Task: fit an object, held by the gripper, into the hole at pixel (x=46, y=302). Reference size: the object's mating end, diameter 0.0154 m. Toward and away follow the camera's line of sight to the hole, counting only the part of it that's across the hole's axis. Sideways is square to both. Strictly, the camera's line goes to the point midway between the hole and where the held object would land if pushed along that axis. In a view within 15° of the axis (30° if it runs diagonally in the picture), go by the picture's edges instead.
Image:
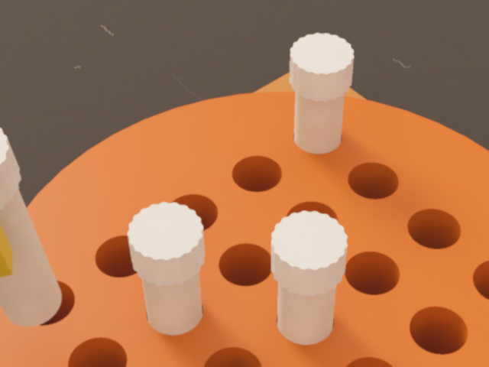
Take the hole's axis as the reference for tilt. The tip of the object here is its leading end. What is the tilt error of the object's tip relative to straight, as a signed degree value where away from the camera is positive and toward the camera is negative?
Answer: +4.6°
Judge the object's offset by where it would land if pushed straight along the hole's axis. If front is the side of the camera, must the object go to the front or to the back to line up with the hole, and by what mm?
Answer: To the back, 12 mm.
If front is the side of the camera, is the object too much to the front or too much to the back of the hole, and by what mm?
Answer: Too much to the front, 12 mm.
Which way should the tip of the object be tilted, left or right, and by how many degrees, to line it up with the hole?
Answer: Left, 4.8 degrees
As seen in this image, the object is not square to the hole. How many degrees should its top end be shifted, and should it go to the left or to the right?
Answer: 4.8 degrees, to the right
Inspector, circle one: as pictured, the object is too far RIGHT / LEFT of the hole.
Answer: Left
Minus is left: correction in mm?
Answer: 3 mm
